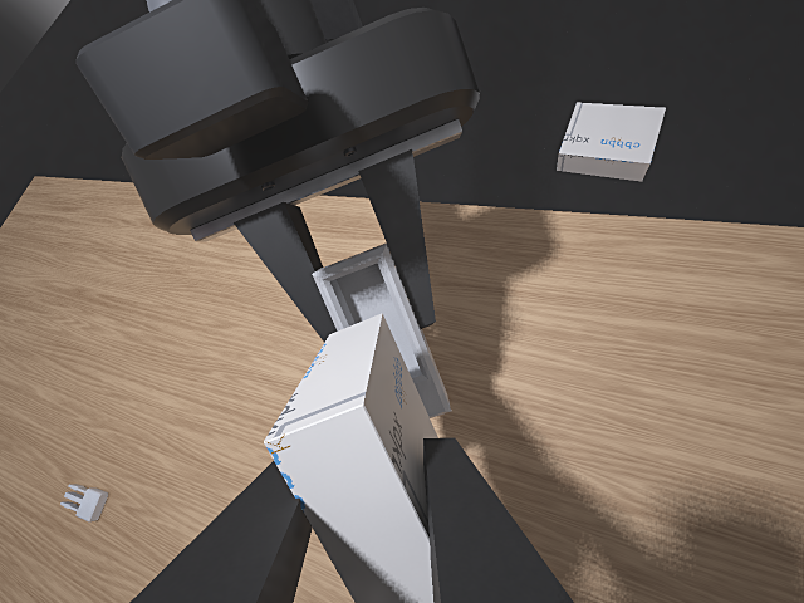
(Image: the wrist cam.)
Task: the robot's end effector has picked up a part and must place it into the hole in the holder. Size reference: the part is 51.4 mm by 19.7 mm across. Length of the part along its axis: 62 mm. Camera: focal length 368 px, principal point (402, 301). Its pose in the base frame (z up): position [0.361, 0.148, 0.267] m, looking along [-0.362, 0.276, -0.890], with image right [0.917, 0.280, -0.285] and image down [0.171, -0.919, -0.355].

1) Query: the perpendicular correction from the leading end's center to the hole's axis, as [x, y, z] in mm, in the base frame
[-5.5, 8.7, 8.0]
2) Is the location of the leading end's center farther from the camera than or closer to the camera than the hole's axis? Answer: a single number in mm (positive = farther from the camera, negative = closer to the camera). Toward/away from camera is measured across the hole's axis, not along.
11.1
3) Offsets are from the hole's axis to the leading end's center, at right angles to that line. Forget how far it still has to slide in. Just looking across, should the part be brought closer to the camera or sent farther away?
closer
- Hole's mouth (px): (377, 330)
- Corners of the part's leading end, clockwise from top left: (330, 334), (382, 312), (438, 437), (389, 455)
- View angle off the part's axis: 26°
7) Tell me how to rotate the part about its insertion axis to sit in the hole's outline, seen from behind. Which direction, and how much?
Clockwise, 2 degrees
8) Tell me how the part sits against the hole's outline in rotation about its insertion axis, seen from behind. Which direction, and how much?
Counterclockwise, 2 degrees
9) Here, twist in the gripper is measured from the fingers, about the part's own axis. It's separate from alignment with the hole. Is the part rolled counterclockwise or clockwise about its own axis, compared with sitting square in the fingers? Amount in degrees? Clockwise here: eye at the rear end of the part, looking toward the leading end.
Counterclockwise, 22°
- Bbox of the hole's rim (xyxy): [328, 263, 422, 392]
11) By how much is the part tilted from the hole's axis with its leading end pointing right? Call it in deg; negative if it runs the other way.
0
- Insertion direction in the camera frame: [0.00, -0.23, 0.97]
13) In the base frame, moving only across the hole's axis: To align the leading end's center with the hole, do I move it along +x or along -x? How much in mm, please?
-x, 5.5 mm
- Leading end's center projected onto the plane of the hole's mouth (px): (388, 357)
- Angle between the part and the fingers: 0°
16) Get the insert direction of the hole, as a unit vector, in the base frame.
[-0.39, 0.48, -0.79]
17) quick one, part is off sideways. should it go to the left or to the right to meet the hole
to the left
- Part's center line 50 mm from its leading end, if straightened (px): (375, 489)
